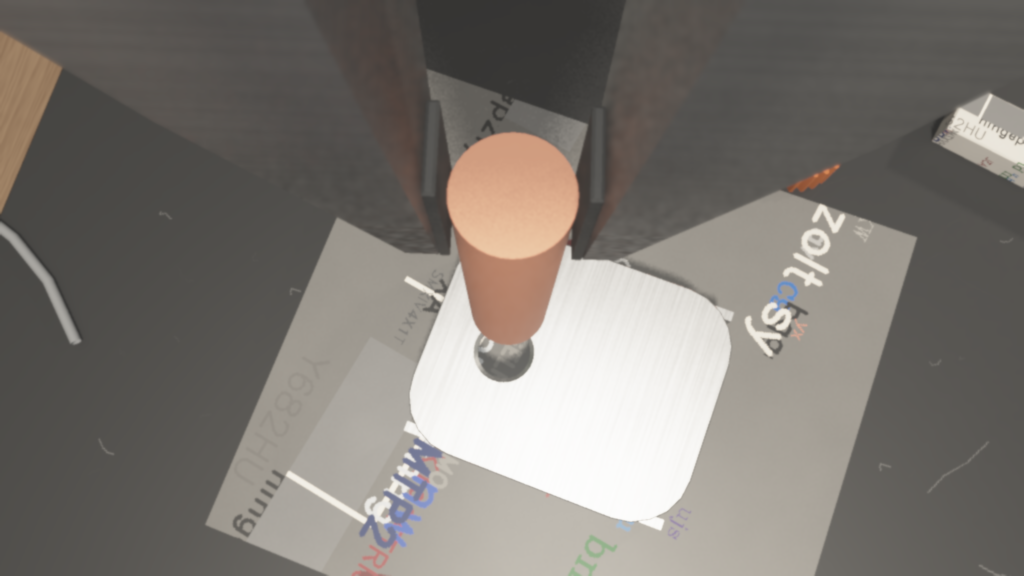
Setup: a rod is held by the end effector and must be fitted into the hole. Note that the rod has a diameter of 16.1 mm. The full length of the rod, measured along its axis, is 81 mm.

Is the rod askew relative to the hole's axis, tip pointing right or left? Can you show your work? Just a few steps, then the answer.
Tip at [508, 307]
50 mm back along its center line: [510, 253]
If it were straight, that would be at [497, 253]
The difference has a component of 13.5 px right
At about 6.33 px/mm, that's 13.5 / 6.33 = 2.1 mm
Its tail end leans asin(2.1 / 50) = 2° that way, so its tip points left
So: left

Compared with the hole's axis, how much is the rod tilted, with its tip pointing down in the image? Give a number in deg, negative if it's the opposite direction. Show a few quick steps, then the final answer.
Tip at [508, 307]
50 mm back along its center line: [510, 253]
If it were straight, that would be at [497, 253]
The difference has a component of 0.6 px down in the image
At about 6.17 px/mm, that's 0.6 / 6.17 = 0.1 mm
Its tail end leans asin(0.1 / 50) = 0° that way
So: 0

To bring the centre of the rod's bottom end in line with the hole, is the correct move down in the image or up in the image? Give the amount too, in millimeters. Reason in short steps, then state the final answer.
Tip at [508, 307], hole at [503, 352]
Gap along the axis ≈ 87.8 mm
Pushed straight in, it lands at [518, 355]
Its miss has a component of 3.8 px down in the image
Scale that way ≈ 3.19 px/mm
Offset = 3.8 / 3.19 = 1.2 mm
So: up, 1.2 mm
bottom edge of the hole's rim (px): [503, 378]
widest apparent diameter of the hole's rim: 53 px
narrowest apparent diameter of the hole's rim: 52 px
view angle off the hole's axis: 7 degrees
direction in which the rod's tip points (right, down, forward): [-0.01, 0.19, 0.98]
